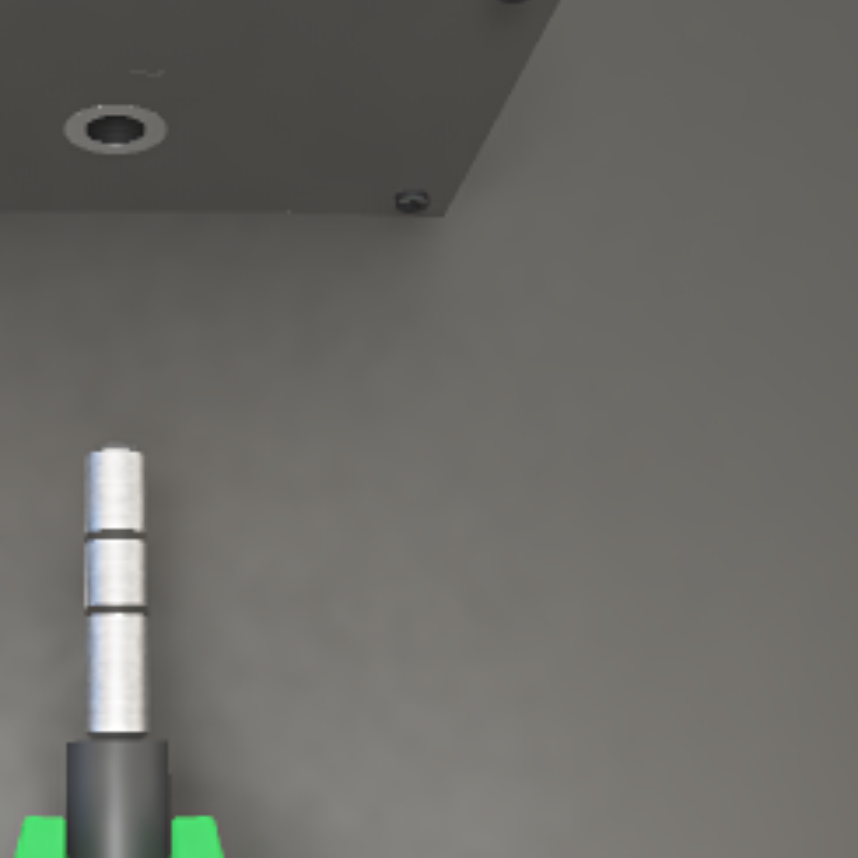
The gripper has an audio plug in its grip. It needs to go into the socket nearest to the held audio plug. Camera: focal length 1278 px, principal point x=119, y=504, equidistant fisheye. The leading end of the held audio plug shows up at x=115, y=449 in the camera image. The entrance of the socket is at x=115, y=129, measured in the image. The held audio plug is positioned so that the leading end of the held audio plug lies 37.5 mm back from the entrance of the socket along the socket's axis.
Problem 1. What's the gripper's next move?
It's lined up and straight, so slide it straight in.
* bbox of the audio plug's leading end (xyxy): [93, 443, 136, 454]
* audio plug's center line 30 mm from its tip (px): x=117, y=742
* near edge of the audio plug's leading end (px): x=115, y=443
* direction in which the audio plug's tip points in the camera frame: [-0.01, -0.98, 0.21]
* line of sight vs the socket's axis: 61 deg
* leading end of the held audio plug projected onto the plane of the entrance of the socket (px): x=115, y=129
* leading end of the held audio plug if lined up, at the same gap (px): x=115, y=449
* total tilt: 0 deg
